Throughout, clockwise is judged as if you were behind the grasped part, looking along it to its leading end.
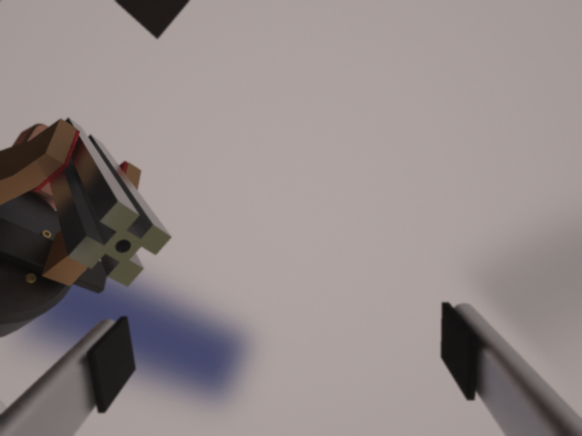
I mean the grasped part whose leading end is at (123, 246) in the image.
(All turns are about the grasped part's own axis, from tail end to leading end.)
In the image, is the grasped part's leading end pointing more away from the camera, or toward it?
toward
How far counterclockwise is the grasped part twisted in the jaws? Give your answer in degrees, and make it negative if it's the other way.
5
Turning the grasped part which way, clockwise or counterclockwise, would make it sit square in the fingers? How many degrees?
5 deg clockwise
